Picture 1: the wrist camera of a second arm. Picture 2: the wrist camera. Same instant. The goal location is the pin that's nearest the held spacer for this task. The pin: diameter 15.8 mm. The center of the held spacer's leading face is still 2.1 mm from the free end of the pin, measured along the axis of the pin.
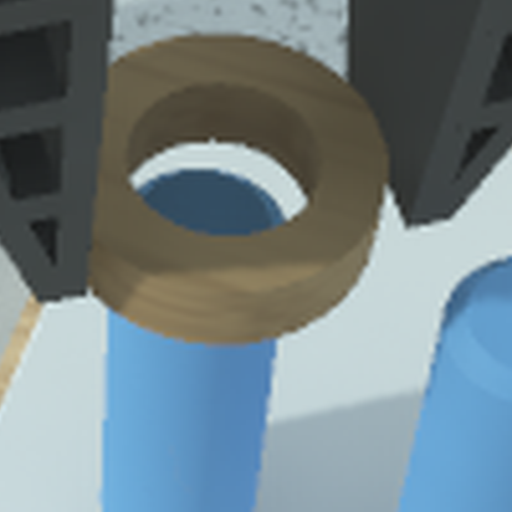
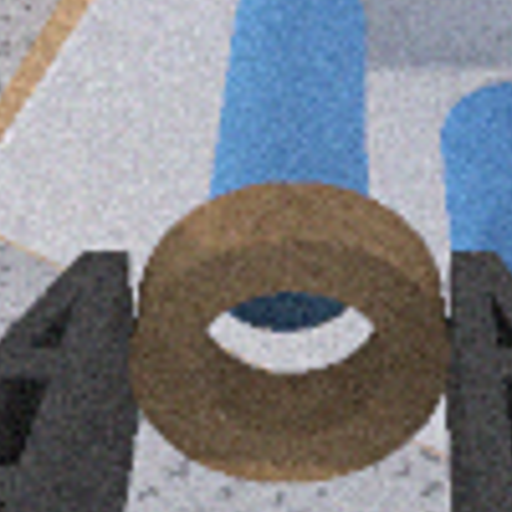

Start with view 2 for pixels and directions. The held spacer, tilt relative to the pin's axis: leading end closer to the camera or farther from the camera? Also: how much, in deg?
Closer, 1°

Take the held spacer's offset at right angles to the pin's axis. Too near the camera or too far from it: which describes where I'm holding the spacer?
Too far from it.
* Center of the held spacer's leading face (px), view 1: (214, 216)
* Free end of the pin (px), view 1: (201, 225)
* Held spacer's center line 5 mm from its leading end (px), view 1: (220, 179)
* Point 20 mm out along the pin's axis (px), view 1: (215, 70)
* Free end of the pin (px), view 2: (283, 279)
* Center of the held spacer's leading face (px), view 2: (291, 302)
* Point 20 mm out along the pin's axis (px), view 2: (272, 449)
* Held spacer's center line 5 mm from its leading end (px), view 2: (290, 342)
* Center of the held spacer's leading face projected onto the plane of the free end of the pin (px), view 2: (292, 286)
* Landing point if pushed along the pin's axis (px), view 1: (213, 231)

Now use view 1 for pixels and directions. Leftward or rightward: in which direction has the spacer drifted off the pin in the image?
Rightward

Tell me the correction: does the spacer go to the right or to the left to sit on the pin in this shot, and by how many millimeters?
To the left, 1.0 millimeters
